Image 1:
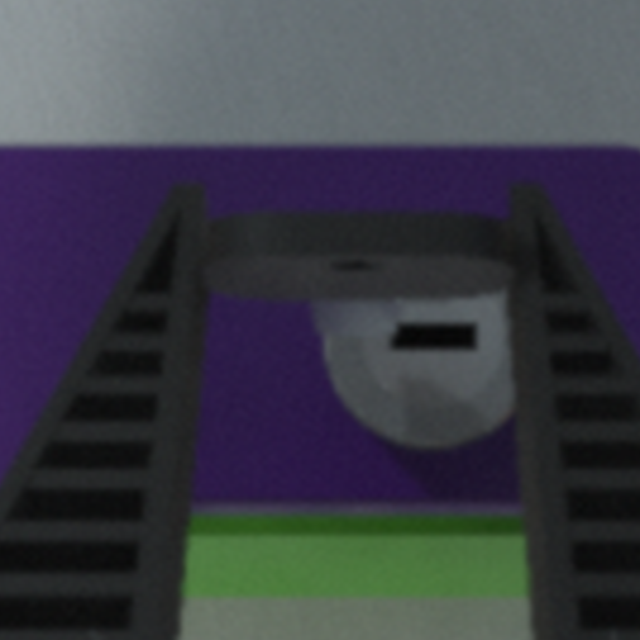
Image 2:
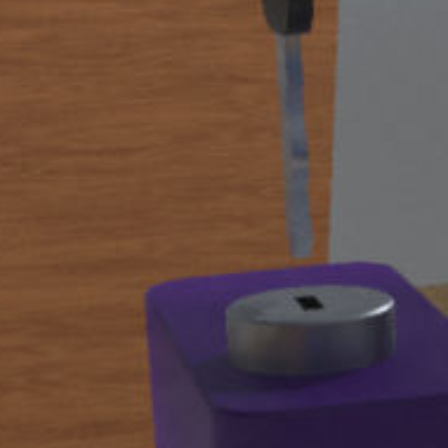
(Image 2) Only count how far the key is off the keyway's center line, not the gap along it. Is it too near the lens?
No

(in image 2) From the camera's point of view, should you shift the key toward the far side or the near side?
The near side

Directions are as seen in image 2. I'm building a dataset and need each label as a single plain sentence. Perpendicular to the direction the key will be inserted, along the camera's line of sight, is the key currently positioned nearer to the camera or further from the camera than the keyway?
It is positioned further from the camera.

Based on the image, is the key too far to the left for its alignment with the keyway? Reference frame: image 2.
Yes
